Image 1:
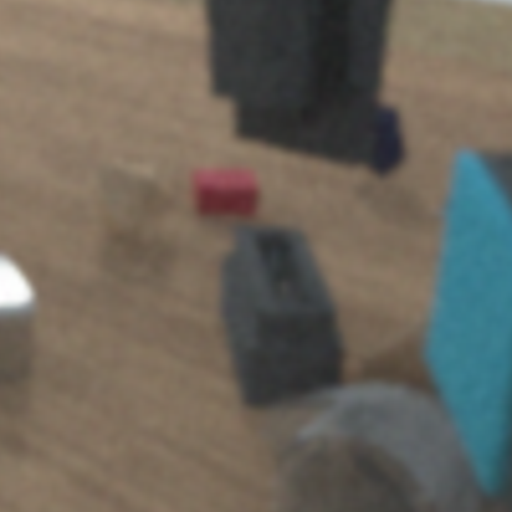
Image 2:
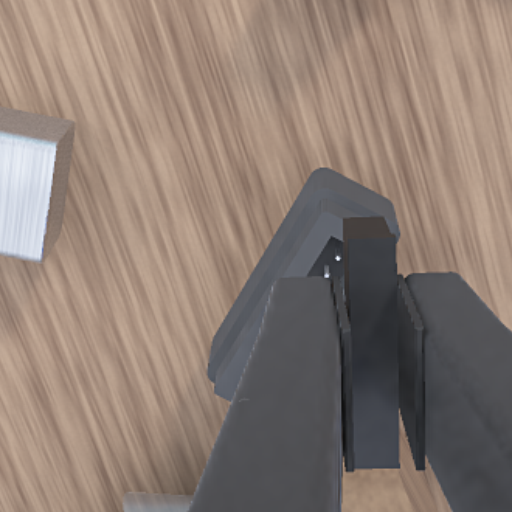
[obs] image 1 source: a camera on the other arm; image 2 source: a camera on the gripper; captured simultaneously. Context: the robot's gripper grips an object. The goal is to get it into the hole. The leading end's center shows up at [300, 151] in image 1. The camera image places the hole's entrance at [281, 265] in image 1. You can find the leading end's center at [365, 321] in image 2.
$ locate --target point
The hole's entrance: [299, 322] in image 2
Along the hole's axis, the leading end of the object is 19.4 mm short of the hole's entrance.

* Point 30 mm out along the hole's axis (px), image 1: [293, 121]
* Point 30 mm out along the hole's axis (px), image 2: [299, 410]
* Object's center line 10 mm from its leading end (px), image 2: [371, 344]
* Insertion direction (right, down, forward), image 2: [0.10, -0.33, 0.94]
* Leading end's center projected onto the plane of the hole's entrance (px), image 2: [359, 271]
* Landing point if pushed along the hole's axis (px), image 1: [293, 239]
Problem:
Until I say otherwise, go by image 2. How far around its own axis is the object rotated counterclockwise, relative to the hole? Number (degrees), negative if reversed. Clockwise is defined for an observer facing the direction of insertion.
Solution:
31
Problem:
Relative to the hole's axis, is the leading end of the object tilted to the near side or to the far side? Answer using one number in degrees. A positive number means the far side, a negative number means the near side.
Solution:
6
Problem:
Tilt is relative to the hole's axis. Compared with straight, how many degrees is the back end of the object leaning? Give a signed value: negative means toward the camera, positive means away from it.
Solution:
-6°
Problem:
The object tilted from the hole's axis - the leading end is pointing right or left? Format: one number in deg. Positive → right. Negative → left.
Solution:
-2
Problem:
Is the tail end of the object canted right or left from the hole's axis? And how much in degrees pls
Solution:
Right, 2°
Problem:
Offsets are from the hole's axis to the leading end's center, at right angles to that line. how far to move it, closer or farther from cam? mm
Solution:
farther, 10 mm
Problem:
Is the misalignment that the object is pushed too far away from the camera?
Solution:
No
